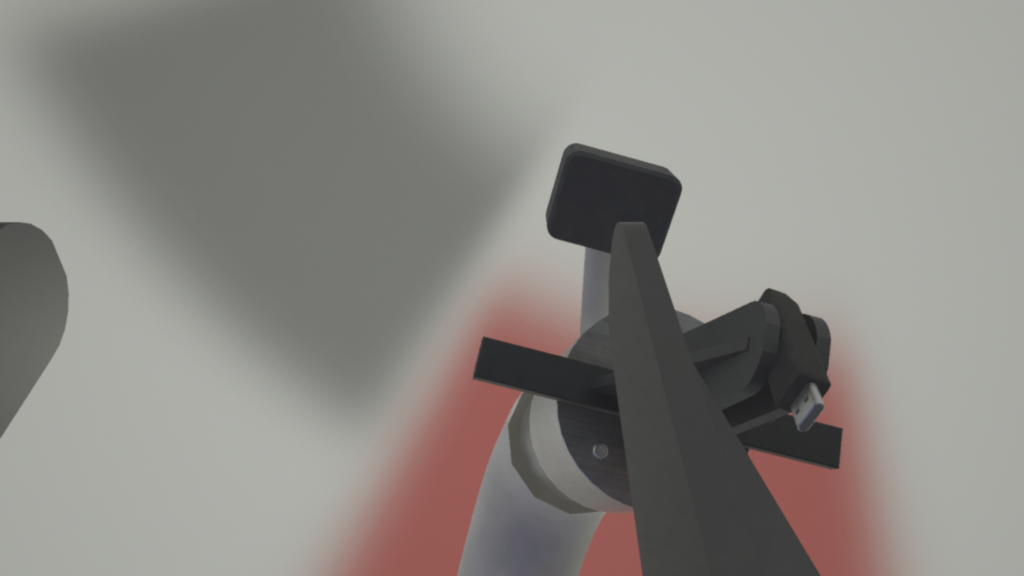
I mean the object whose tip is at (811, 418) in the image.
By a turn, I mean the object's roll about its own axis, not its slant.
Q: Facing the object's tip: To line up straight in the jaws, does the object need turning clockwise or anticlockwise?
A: Anticlockwise
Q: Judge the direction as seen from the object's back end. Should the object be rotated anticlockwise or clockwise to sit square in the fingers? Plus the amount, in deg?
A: 5° clockwise
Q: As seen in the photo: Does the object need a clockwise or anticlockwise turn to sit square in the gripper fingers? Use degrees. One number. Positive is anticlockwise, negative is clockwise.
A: +5
